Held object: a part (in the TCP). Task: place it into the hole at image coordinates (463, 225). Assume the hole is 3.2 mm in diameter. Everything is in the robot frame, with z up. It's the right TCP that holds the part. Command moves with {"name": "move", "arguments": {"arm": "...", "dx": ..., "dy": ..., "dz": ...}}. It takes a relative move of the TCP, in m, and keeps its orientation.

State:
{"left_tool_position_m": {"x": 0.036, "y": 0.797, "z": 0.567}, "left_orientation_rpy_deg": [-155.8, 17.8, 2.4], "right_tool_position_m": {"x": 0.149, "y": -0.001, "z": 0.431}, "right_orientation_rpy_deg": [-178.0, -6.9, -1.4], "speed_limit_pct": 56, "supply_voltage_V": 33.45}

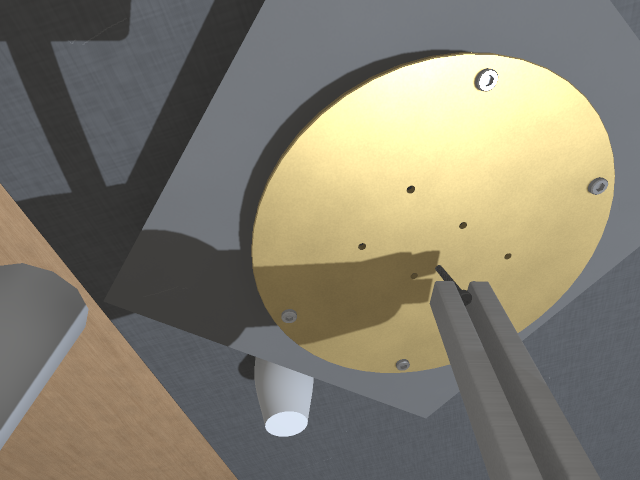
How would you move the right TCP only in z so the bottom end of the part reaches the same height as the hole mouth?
{"name": "move", "arguments": {"arm": "right", "dx": 0.000, "dy": 0.000, "dz": -0.004}}
